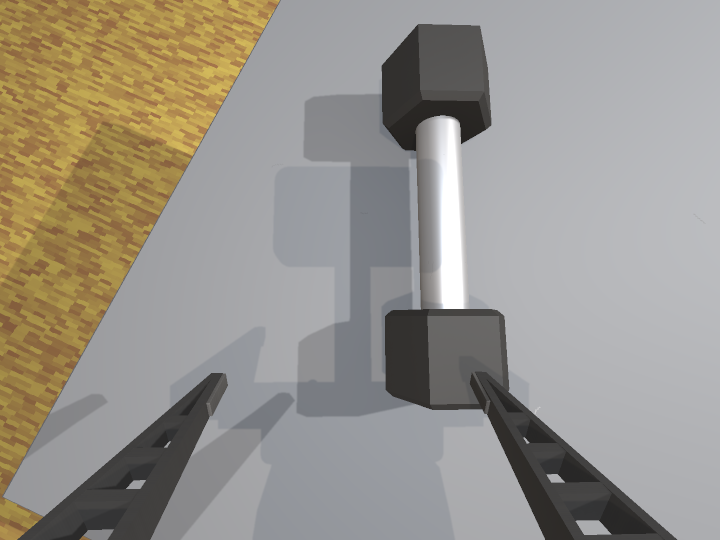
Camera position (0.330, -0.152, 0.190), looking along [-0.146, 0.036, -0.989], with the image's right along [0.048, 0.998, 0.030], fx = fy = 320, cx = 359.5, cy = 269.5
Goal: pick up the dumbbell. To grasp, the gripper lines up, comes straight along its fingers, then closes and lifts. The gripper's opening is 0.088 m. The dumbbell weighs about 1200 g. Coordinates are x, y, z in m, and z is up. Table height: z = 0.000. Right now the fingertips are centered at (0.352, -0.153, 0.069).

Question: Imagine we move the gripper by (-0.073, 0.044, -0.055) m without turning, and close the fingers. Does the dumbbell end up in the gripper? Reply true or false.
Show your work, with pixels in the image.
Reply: Open fingertips: (344, 222) and (497, 224)
Their height above the table: 0.014 m
Way in: clear.
The fingers overlap it by 0.030 m from their tips.
Width at the pads: 0.024 m
Once gripped, the pads press on it head-on.
Weight: about 1200 g
Center of mass: (440, 215)
The pads can hold that.
Answer: true

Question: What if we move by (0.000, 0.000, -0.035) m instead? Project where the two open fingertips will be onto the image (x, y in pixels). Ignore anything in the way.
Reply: (256, 364) and (443, 364)

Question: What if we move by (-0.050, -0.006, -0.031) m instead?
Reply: (241, 258) and (425, 259)

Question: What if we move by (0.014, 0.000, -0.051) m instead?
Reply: (265, 388) and (437, 387)

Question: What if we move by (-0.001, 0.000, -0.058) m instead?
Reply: (268, 356) and (430, 355)
